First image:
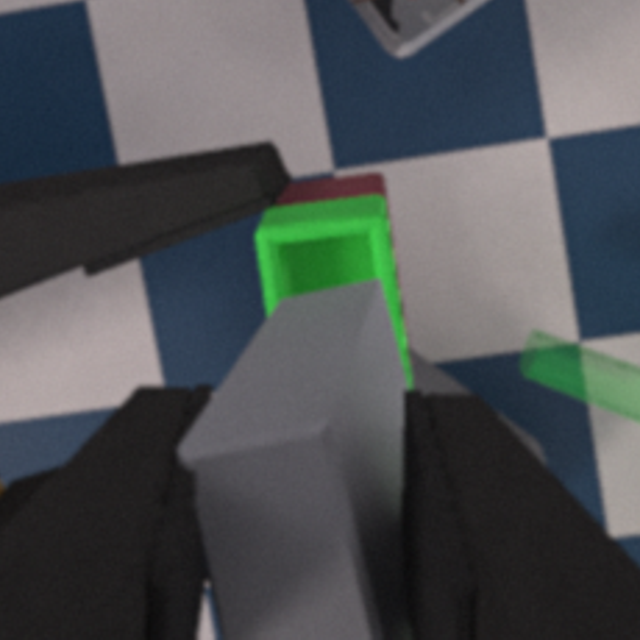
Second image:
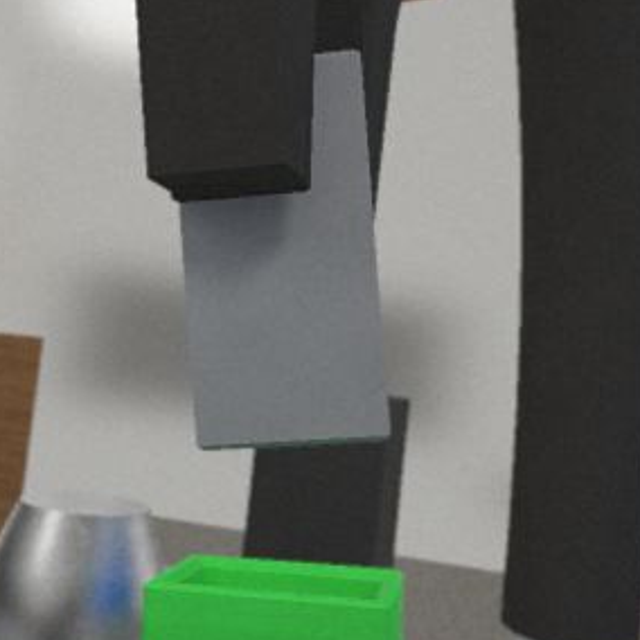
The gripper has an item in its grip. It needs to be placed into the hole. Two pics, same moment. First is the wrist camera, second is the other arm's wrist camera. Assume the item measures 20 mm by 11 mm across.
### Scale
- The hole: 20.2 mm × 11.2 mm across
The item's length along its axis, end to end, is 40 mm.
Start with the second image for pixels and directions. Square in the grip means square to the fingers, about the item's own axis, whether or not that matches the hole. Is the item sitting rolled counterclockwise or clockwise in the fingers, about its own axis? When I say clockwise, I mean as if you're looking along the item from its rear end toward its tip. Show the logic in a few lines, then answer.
Across its tip, its midline runs from (212, 444) to (383, 434)
Square in the fingers, that would run from (219, 440) to (381, 437)
So it's rolled about 16° counterclockwise
So: counterclockwise
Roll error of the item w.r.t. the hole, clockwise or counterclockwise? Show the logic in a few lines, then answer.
Across its tip, its midline runs from (212, 444) to (383, 434)
Matched to the hole, that would run from (214, 442) to (383, 435)
So it's rolled about 7° counterclockwise
So: counterclockwise
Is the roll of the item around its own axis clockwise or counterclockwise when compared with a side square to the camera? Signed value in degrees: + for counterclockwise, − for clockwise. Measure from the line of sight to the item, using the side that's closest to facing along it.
-6
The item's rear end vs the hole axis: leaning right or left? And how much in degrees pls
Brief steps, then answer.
Tip at (297, 439)
20 mm back along its center line: (283, 256)
If it were straight, that would be at (300, 257)
The difference has a component of 17.2 px left
At about 9.08 px/mm, that's 17.2 / 9.08 = 1.9 mm
Its rear end leans asin(1.9 / 20) = 5° that way, so its tip points right
So: left, 5°
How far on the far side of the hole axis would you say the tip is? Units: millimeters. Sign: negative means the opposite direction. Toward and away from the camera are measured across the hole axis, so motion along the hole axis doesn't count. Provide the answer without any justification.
+2.1
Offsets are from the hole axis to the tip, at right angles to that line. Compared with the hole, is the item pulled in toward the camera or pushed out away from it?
Pushed out
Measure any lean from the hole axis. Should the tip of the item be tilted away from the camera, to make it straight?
No
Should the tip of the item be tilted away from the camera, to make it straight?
No
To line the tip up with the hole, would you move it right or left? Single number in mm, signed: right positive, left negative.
-1.7
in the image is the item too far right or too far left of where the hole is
too far right
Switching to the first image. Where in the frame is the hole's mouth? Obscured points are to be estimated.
(334, 323)
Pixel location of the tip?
(354, 381)
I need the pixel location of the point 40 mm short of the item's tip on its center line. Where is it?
(286, 585)
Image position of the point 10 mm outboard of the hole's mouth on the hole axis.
(331, 356)
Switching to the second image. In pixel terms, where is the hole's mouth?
(278, 576)
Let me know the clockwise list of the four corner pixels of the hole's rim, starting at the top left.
(169, 580), (203, 558), (380, 572), (368, 597)
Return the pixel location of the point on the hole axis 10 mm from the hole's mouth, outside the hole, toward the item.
(280, 479)
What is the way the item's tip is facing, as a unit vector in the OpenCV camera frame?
[0.08, 1.00, -0.02]
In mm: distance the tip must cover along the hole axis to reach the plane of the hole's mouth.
14.2 mm
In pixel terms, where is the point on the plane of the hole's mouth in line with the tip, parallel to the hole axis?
(294, 572)
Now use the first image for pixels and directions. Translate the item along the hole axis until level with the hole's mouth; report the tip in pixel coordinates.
(356, 331)
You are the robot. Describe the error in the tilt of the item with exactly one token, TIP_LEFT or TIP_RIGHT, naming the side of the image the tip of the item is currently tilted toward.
TIP_RIGHT
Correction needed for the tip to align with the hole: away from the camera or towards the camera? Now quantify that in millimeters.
towards, 0.7 mm
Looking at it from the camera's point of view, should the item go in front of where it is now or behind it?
front
